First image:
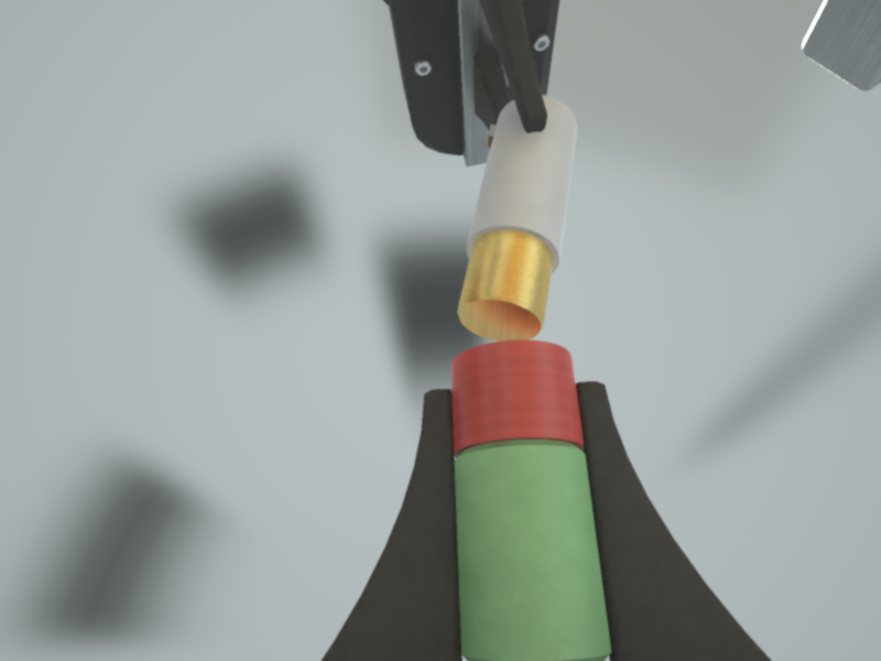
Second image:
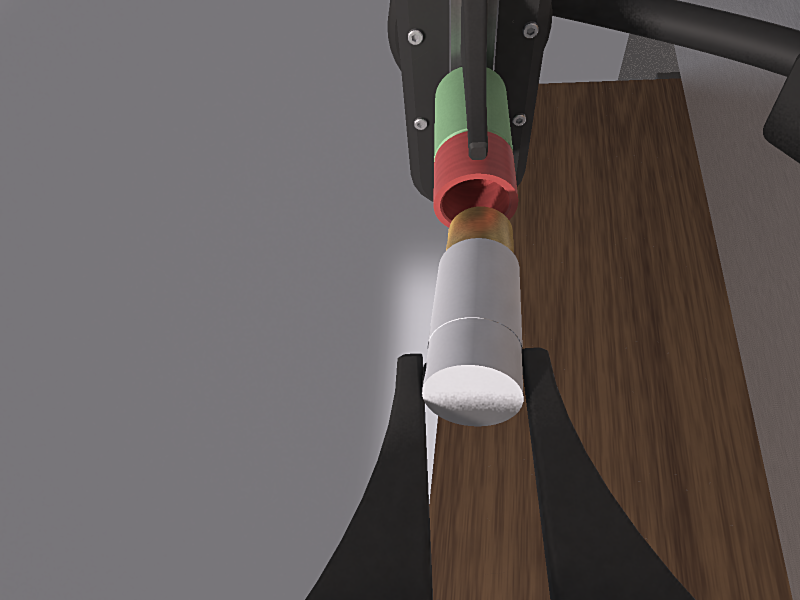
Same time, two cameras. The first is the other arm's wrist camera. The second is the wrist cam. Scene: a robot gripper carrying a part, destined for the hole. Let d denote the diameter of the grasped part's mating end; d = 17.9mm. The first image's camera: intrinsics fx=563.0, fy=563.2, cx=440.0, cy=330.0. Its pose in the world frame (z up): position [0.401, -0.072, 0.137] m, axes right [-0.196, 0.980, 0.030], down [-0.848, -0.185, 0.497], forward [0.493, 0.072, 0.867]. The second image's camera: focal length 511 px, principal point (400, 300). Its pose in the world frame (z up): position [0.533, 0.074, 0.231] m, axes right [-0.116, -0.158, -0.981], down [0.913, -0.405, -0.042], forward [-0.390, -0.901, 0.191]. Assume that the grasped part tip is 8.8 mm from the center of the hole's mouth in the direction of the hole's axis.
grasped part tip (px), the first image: (499, 322)
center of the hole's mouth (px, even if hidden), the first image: (510, 363)
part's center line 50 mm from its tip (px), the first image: (532, 148)
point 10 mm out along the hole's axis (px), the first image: (506, 318)
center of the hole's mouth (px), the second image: (475, 205)
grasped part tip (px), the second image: (480, 232)
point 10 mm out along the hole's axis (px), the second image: (476, 231)
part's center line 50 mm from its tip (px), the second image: (473, 370)
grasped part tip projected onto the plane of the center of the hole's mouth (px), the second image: (479, 209)
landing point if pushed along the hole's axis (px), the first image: (502, 362)
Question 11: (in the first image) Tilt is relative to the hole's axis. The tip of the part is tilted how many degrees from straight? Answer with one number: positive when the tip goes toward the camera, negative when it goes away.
+5°
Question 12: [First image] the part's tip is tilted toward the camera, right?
yes
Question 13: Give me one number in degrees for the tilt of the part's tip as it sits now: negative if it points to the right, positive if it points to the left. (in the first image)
+13°
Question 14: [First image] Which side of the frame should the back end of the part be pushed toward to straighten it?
Left
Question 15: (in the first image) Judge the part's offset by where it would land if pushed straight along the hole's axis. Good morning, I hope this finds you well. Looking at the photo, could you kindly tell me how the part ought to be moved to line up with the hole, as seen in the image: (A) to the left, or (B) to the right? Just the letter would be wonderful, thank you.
B
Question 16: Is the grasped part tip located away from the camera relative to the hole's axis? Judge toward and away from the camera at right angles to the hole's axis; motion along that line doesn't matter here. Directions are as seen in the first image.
no
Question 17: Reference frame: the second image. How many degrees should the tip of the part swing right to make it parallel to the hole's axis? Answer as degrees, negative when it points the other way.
-3
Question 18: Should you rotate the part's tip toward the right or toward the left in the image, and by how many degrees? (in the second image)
Toward the left, 3°
